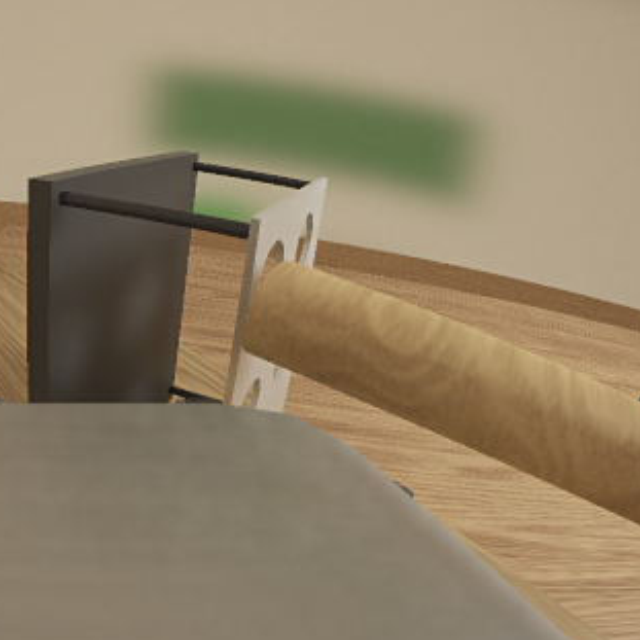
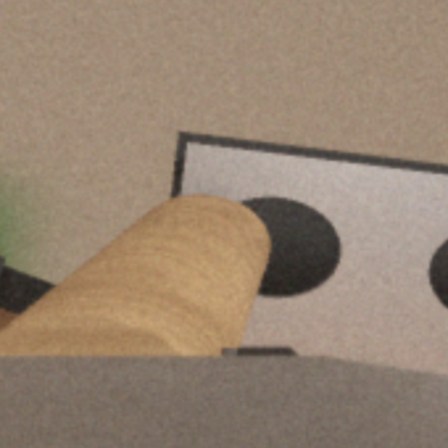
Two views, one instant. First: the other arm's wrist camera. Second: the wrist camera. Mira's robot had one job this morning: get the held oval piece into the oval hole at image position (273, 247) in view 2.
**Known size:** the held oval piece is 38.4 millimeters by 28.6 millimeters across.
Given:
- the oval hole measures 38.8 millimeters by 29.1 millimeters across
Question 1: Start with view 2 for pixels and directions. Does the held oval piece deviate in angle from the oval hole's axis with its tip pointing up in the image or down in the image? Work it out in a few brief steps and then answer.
Tip at (201, 245)
50 mm back along its center line: (174, 282)
If it were straight, that would be at (210, 274)
The difference has a component of 7.8 px down in the image
At about 4.28 px/mm, that's 7.8 / 4.28 = 1.8 mm
Its back end leans asin(1.8 / 50) = 2° that way, so its tip points up in the image
Final answer: Up
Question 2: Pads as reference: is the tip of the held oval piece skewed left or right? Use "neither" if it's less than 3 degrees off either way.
Right
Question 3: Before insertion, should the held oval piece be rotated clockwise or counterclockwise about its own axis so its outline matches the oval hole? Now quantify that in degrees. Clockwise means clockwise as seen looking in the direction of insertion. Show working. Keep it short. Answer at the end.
Across its tip, its midline runs from (134, 243) to (269, 246)
Matched to the oval hole, that would run from (134, 235) to (268, 255)
So it's rolled about 7° counterclockwise
Final answer: 7 degrees clockwise
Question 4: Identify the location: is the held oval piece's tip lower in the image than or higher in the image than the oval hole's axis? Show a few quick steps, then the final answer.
Tip at (201, 245), oval hole at (273, 247)
Gap along the axis ≈ 5.4 mm
Pushed straight in, it lands at (200, 242)
Its miss has a component of 5.4 px up in the image
Scale that way ≈ 3.5 px/mm
Offset = 5.4 / 3.5 = 1.5 mm
Final answer: Higher
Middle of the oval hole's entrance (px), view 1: (270, 281)
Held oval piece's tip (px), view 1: (270, 306)
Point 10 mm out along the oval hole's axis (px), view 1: (298, 288)
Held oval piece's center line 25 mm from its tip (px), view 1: (345, 335)
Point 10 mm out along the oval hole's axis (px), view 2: (277, 253)
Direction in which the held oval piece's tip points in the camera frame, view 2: [0.16, -0.19, 0.97]
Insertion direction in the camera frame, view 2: [0.00, -0.15, 0.99]
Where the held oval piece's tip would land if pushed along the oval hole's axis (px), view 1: (253, 302)
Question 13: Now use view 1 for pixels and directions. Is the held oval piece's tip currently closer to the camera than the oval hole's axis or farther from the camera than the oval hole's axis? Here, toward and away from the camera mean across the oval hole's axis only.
Closer
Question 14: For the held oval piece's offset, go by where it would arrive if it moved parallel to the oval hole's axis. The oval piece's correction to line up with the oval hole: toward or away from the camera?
Away
